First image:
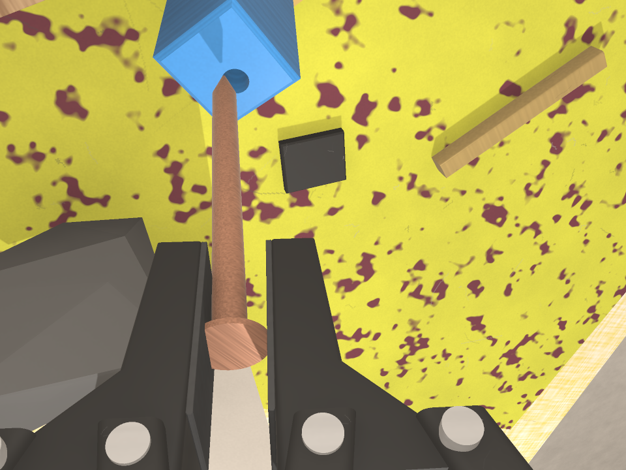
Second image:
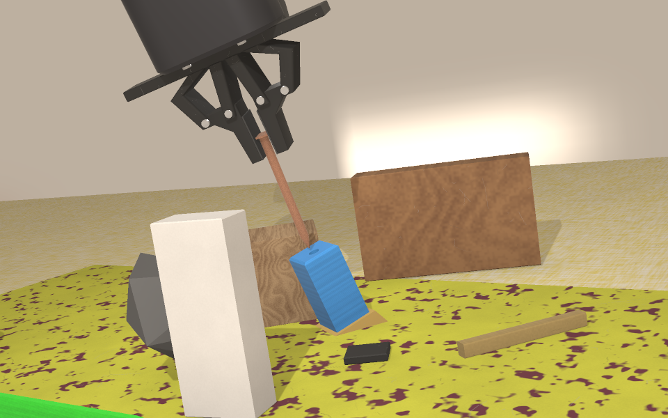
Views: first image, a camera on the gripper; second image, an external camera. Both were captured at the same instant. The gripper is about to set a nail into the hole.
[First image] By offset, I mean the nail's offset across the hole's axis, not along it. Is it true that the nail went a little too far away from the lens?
No

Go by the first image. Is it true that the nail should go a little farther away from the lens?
Yes

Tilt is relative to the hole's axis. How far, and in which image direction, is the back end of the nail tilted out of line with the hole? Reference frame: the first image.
3° to the right

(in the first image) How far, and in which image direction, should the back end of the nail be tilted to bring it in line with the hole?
3° to the left

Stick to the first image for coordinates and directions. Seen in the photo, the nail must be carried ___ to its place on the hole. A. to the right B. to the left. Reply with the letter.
A
